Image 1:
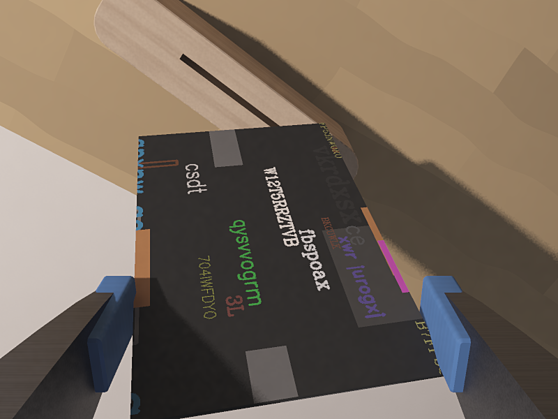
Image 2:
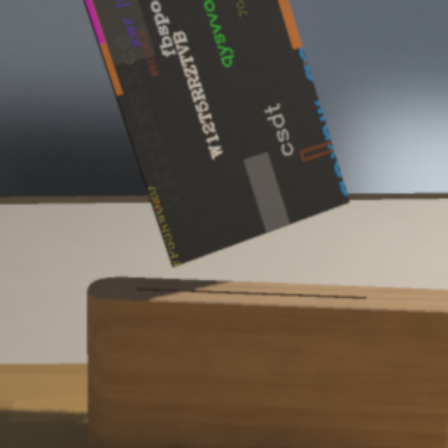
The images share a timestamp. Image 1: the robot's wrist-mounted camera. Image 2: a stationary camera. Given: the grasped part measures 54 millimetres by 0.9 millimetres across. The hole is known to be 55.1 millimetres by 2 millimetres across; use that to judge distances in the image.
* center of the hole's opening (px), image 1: (255, 111)
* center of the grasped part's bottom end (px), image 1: (234, 130)
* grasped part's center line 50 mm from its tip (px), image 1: (262, 249)
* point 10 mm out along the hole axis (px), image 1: (253, 118)
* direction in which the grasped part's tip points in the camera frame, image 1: [-0.19, -0.63, 0.75]
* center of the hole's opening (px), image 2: (252, 293)
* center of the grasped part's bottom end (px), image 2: (265, 233)
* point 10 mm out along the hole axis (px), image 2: (253, 252)
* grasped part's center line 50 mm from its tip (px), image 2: (200, 29)
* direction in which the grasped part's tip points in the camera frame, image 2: [0.29, 0.94, 0.17]
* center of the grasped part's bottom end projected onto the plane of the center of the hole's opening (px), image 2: (263, 287)
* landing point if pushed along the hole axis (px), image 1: (237, 120)
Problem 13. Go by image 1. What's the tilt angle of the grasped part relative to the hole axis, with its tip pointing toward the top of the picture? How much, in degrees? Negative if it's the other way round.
18
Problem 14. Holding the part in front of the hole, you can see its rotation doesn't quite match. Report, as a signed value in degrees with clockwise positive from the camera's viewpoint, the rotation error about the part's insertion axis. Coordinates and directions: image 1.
-37 degrees
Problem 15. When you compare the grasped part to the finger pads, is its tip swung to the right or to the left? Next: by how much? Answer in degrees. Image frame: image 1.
left, 11°
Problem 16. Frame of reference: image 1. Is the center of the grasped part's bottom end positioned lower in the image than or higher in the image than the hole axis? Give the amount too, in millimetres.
lower, 2.9 mm
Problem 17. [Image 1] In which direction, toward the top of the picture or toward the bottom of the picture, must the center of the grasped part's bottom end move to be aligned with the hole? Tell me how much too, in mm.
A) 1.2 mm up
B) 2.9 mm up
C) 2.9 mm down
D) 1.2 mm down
B
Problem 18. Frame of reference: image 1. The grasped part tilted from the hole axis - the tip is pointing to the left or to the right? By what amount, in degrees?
left, 11°
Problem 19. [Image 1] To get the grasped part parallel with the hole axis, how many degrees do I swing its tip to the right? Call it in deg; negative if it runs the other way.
11
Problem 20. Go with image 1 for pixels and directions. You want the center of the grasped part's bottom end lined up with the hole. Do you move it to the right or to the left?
right
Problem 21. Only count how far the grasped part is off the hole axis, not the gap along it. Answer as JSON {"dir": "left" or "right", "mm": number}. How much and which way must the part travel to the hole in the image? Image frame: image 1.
{"dir": "right", "mm": 5.5}
